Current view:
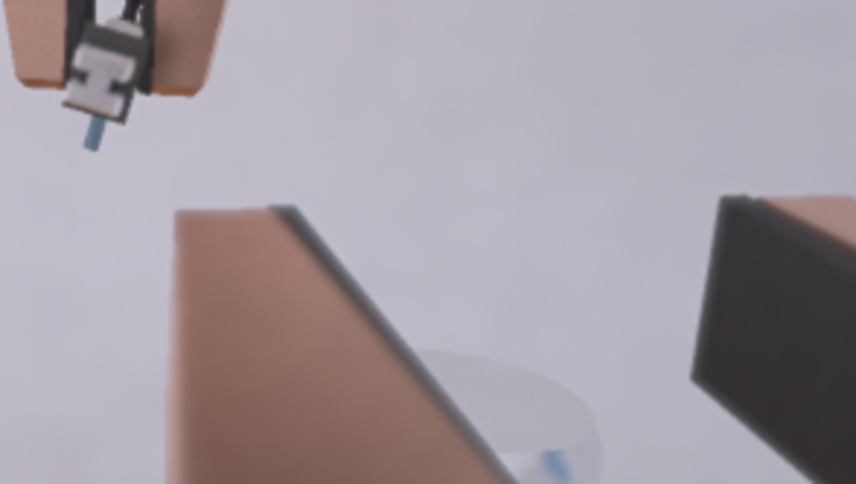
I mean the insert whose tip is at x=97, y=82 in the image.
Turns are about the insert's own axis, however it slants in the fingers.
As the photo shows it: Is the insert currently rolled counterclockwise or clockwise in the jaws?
Clockwise
